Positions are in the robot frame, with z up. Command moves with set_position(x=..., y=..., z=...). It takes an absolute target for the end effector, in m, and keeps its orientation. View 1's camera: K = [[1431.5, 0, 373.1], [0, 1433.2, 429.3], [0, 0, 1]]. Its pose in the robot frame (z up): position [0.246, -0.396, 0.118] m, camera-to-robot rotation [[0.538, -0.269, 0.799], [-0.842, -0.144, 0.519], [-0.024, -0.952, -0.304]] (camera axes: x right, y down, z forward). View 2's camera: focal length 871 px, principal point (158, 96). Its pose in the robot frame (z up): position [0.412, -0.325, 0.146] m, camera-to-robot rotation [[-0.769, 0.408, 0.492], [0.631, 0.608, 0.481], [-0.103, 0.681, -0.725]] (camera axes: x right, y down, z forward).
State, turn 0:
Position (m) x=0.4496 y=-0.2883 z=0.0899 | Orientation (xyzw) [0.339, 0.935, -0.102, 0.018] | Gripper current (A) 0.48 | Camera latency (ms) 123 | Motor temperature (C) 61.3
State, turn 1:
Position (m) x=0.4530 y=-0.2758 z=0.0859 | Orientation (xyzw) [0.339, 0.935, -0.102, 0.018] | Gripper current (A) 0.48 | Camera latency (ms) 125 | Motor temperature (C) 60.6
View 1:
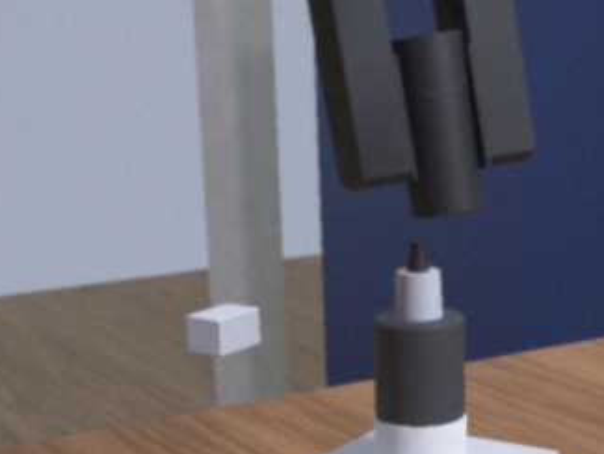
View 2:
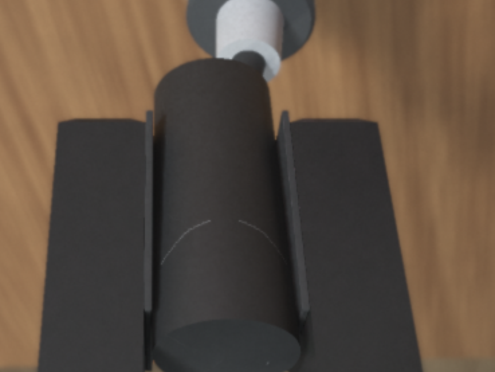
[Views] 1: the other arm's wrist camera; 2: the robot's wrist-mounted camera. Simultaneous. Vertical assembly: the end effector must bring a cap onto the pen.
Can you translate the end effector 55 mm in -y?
set_position(x=0.4530, y=-0.3308, z=0.0859)
